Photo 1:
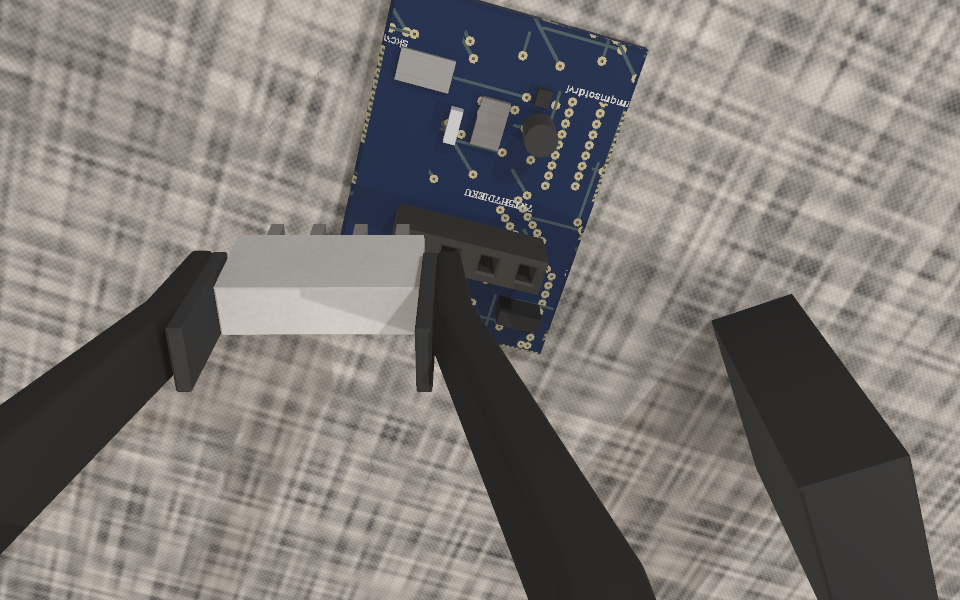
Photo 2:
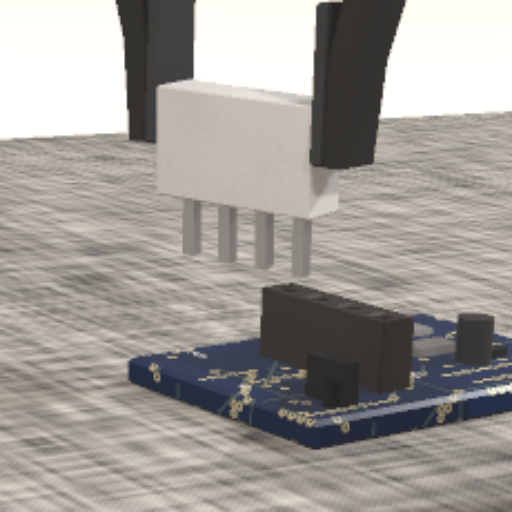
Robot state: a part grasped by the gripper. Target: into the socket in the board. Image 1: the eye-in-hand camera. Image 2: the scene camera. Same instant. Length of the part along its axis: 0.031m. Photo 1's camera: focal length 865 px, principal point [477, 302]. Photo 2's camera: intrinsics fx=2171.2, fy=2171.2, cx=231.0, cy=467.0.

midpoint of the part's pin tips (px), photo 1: [340, 229]
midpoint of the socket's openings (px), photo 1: [468, 261]
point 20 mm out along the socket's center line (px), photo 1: [468, 308]
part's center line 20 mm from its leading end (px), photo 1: [327, 280]
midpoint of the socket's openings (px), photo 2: [336, 301]
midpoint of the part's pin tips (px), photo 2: [245, 264]
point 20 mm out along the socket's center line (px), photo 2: [342, 184]
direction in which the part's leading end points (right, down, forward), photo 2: [-0.01, 0.94, 0.33]
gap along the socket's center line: 2 mm
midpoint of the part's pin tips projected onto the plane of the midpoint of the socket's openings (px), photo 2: [245, 274]
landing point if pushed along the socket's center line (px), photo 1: [342, 226]
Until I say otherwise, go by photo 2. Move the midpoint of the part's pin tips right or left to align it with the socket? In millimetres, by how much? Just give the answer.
16 mm right
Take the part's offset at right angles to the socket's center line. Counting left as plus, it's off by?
16 mm
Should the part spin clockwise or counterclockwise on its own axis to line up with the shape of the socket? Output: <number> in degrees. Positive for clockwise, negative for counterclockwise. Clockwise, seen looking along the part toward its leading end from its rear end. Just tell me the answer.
15
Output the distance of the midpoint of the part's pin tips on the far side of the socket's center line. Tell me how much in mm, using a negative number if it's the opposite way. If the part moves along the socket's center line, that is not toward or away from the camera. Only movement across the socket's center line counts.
20
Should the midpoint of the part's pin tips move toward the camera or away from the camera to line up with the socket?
toward
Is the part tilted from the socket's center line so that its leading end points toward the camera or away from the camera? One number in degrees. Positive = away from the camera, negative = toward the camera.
3
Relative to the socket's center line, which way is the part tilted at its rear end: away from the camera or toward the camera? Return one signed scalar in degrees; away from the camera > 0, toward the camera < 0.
-3
